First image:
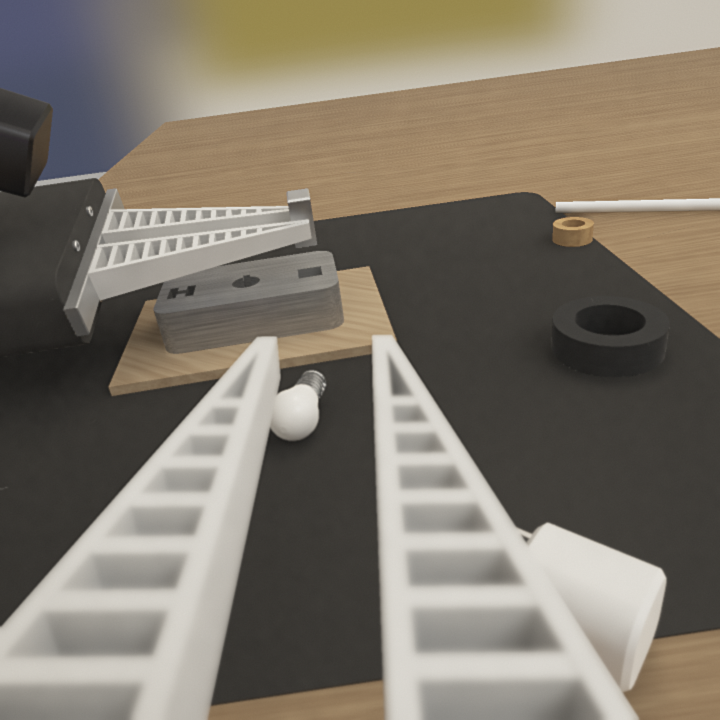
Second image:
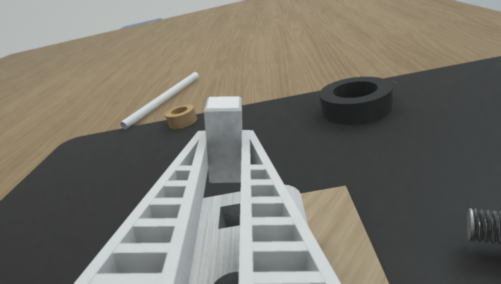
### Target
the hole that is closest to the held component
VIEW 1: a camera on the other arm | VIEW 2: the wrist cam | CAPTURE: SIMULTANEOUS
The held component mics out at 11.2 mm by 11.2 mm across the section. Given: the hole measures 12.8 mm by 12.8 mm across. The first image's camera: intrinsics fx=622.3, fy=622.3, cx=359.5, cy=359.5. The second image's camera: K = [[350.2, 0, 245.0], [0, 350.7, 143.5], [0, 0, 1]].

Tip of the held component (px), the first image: (305, 241)
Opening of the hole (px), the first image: (309, 272)
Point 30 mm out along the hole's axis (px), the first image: (300, 217)
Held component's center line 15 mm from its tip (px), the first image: (301, 215)
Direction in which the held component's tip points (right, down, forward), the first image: [0.09, 0.74, 0.66]
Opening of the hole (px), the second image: (235, 214)
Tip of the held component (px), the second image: (226, 174)
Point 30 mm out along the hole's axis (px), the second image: (215, 144)
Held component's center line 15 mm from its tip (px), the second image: (225, 136)
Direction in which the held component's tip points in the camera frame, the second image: [0.01, 0.88, 0.47]
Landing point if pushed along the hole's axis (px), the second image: (237, 213)
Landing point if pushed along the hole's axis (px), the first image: (311, 272)
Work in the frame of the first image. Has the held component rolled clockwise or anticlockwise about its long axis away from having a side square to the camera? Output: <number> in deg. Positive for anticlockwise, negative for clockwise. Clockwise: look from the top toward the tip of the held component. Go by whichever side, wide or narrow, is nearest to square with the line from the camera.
-1
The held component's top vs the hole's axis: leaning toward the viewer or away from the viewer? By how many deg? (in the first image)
Toward, 11°
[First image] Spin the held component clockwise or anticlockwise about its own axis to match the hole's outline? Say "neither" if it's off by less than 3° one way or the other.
neither
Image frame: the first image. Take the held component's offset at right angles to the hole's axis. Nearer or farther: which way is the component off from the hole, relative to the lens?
Nearer
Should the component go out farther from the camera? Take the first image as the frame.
Yes
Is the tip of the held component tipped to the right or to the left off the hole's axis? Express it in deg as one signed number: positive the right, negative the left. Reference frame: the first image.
0
